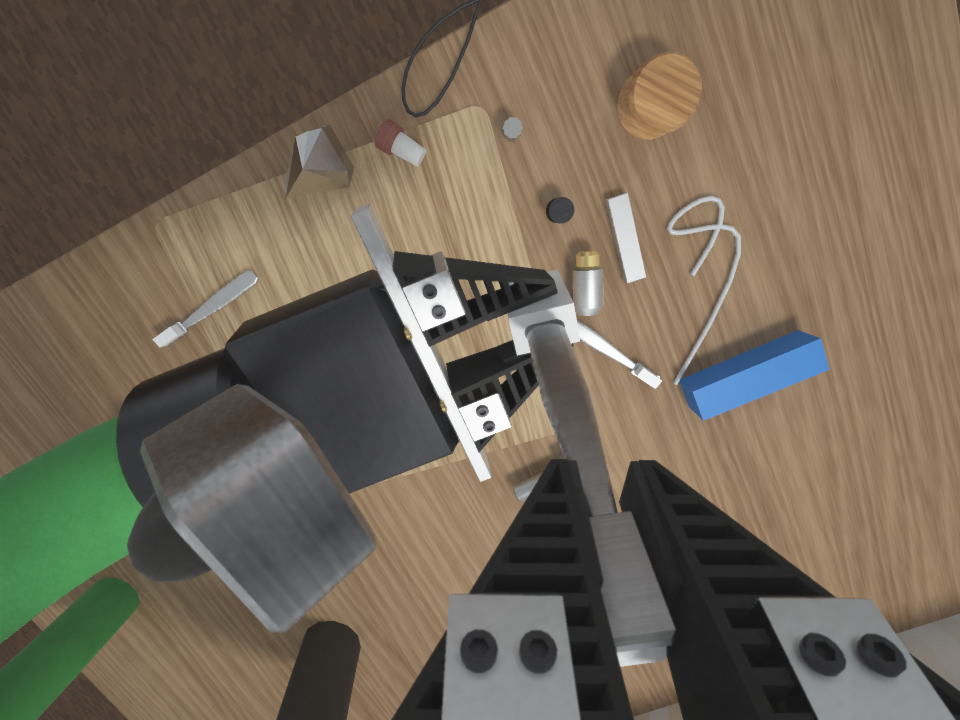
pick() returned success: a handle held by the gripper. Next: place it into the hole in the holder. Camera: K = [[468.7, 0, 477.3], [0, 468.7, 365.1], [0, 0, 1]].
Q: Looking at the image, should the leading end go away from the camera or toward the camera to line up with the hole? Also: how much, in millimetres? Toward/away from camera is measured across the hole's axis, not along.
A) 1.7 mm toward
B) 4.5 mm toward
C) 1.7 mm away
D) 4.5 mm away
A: C
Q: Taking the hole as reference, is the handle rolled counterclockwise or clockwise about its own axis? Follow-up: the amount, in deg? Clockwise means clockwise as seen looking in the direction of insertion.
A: clockwise, 2 deg
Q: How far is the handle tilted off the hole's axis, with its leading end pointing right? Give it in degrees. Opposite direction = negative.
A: -1
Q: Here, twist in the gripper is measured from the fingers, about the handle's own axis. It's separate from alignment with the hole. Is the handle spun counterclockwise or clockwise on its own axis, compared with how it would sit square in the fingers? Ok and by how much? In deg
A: counterclockwise, 12 deg
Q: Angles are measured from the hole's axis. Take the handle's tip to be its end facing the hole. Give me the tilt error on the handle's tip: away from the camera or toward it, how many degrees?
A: Toward the camera, 5°
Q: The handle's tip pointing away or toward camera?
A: toward
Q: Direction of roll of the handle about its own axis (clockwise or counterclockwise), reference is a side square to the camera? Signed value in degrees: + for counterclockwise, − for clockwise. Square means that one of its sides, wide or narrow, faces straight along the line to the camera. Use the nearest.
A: -8
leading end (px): (544, 328)
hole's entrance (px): (544, 330)
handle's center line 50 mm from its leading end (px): (572, 417)
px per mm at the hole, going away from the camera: 2.5
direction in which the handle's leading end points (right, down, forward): [-0.03, -0.55, 0.83]
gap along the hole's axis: 2.4 mm
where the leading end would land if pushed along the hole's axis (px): (543, 325)
